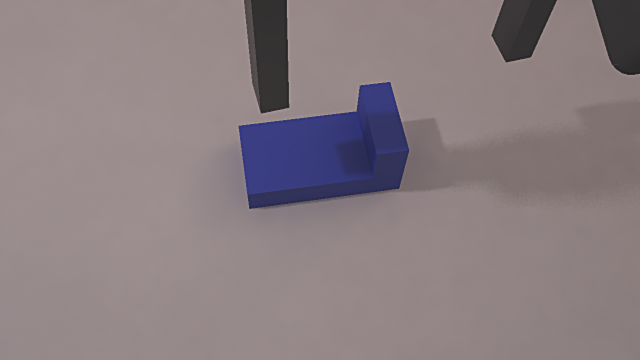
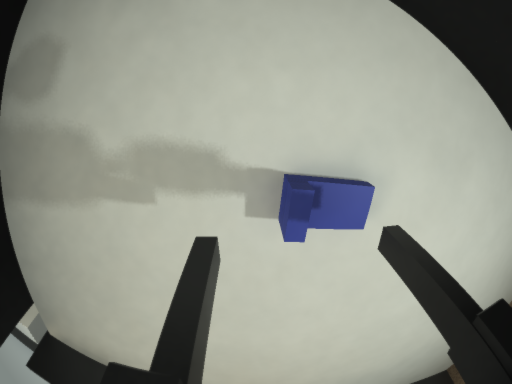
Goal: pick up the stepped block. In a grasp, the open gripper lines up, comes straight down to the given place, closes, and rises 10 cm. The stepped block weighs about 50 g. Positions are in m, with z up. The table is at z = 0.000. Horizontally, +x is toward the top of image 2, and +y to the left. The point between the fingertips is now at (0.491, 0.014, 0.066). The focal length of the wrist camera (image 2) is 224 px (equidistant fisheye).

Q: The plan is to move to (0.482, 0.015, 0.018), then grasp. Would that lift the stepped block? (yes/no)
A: yes

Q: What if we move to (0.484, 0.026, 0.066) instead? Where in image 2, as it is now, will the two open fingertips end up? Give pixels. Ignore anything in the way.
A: (199, 256) and (361, 248)

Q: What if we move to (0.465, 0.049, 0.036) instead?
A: (180, 252) and (311, 249)

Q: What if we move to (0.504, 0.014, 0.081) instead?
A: (213, 244) and (398, 231)

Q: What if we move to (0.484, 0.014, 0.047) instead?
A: (223, 240) and (365, 232)

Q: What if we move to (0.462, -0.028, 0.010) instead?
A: (280, 238) and (381, 230)

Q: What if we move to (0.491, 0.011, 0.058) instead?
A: (225, 241) and (377, 231)

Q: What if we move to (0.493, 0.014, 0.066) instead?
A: (218, 244) and (380, 234)

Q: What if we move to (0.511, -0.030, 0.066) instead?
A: (301, 214) and (435, 205)
